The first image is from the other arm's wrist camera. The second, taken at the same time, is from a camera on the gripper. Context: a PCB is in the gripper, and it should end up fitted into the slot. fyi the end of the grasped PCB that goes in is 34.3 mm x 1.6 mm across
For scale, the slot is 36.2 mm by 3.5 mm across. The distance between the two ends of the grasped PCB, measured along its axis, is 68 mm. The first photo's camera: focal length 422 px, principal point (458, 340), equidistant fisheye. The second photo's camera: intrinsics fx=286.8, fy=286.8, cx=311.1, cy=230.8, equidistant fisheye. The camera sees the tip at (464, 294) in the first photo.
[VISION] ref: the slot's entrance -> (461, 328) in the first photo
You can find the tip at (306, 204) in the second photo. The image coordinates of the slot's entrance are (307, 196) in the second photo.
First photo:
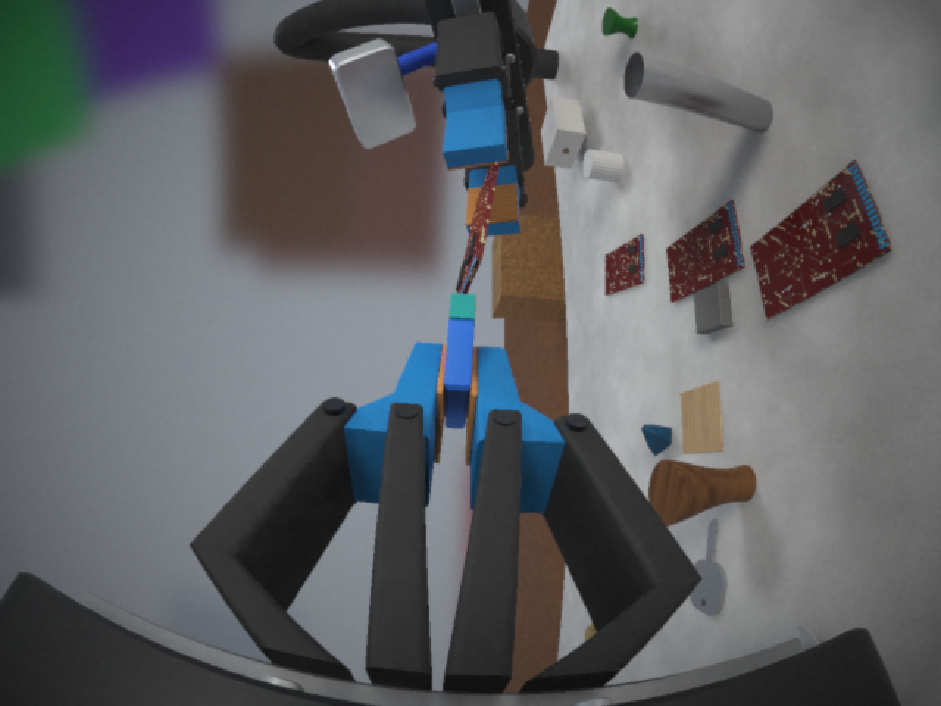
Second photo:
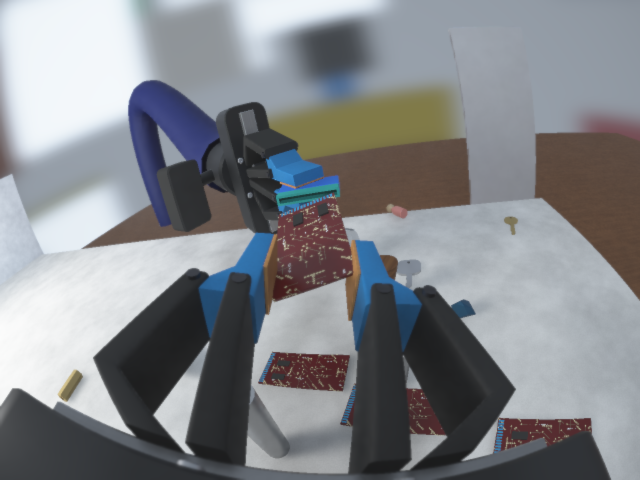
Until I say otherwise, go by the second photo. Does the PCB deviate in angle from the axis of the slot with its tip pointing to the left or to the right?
Left
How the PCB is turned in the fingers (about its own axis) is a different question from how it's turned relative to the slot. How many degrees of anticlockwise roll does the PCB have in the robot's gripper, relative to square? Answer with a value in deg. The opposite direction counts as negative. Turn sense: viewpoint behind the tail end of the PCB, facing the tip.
26
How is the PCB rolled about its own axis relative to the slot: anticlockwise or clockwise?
Anticlockwise
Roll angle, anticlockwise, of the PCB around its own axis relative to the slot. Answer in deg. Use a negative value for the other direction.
12
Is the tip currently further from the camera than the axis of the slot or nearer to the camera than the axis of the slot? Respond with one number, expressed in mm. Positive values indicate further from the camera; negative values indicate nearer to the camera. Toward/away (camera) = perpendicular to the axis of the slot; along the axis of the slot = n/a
0.1
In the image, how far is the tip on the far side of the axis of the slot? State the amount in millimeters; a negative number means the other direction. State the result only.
0.1
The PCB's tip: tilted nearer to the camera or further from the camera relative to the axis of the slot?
Nearer
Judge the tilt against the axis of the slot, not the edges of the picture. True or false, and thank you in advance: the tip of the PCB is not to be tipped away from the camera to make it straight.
False
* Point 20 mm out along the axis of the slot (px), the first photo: (464, 274)
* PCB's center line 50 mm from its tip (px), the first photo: (484, 197)
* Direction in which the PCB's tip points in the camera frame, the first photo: [-0.16, 0.83, -0.53]
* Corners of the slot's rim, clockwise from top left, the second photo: (278, 198), (336, 189), (337, 194), (279, 203)
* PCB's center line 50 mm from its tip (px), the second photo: (311, 258)
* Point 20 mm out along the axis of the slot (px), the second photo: (304, 209)
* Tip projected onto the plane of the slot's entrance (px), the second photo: (308, 197)
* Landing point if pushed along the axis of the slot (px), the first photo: (462, 329)
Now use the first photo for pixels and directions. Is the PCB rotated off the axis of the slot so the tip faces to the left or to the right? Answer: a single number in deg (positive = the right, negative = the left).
-6
